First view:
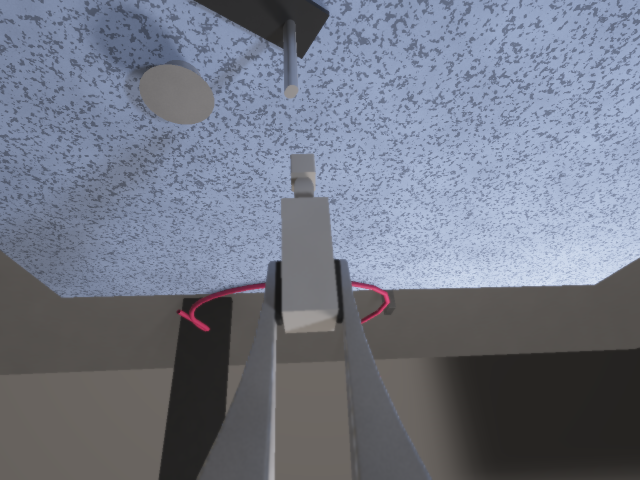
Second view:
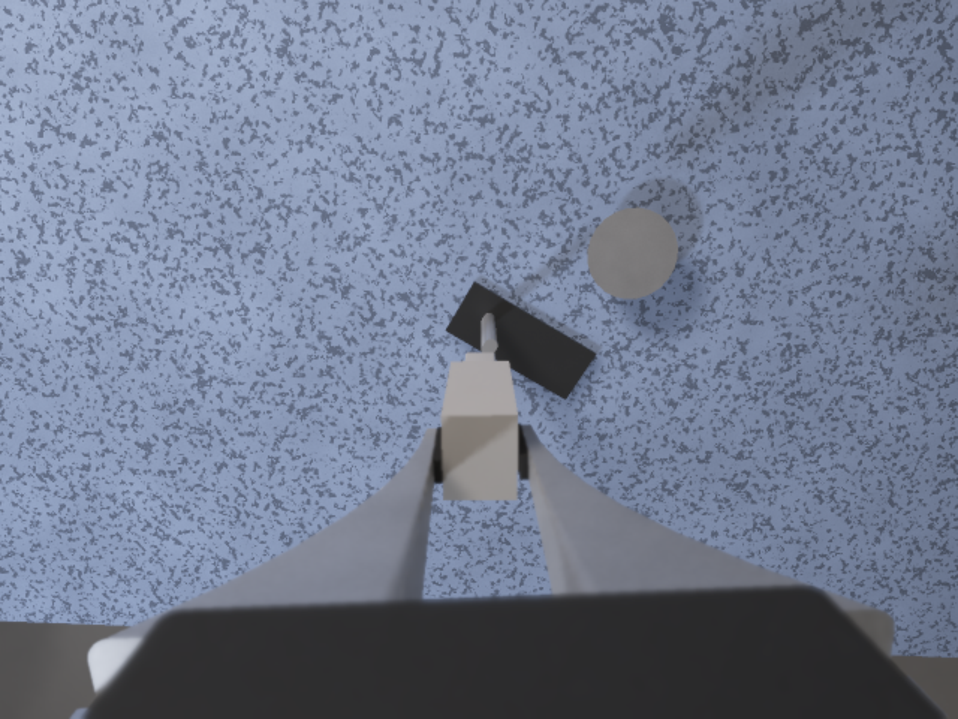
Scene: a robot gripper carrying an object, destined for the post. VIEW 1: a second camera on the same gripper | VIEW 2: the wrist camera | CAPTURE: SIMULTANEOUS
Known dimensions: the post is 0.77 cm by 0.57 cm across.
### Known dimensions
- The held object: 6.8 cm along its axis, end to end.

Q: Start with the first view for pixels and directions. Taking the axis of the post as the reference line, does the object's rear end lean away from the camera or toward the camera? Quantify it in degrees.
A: 0.0°
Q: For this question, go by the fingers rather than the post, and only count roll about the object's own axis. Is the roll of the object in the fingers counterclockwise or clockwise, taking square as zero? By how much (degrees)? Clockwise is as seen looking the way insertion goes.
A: 1.4° clockwise
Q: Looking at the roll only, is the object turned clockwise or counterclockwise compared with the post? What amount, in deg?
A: 31.1° counterclockwise
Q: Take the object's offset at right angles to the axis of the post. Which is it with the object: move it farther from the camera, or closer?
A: Move it closer to the camera, 3 mm.
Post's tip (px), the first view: (291,91)
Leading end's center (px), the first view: (302,163)
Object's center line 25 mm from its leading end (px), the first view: (304,212)
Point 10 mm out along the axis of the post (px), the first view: (291,106)
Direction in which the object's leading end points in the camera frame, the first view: [-0.06, -0.85, 0.52]
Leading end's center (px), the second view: (480,369)
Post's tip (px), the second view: (489,347)
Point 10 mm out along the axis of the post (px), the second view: (489,354)
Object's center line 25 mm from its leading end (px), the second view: (480,394)
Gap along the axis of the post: 42 mm
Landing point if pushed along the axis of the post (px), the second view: (480,339)
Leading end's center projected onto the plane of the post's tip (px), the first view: (299,97)
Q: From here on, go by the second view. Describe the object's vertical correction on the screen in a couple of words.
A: Move it down
